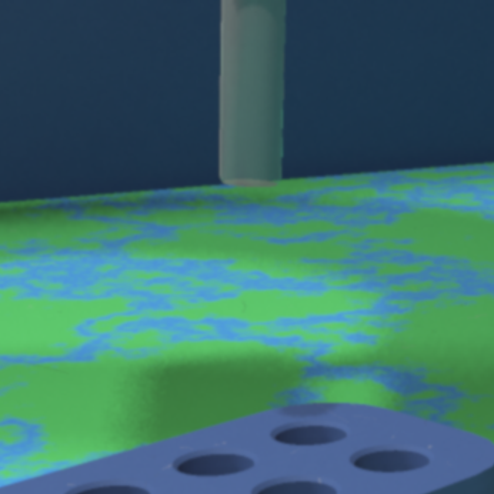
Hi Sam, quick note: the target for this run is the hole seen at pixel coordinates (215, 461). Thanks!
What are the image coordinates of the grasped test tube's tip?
(250, 183)

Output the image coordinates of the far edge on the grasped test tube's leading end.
(249, 179)

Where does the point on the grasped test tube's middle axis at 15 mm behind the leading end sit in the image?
(252, 82)

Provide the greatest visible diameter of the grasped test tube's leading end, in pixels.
55 px

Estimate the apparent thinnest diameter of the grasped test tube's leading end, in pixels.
8 px

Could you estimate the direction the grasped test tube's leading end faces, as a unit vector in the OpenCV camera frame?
[-0.07, 0.96, 0.29]

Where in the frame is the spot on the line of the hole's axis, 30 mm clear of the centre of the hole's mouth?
(202, 277)

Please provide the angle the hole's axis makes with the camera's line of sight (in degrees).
71.1°

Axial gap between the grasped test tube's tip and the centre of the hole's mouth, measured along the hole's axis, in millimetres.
44 mm

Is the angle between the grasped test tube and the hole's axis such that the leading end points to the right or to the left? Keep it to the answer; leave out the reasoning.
left

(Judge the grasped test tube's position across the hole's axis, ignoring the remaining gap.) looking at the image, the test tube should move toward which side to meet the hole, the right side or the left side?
the left side

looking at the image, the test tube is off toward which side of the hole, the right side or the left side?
the right side

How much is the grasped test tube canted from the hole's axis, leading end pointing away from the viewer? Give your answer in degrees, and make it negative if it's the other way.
-0.5

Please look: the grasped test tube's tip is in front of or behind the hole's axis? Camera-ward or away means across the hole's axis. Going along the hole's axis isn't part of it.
behind

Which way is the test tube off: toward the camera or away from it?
Away from the camera, 2 mm.

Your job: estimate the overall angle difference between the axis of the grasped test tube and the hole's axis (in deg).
4.5°
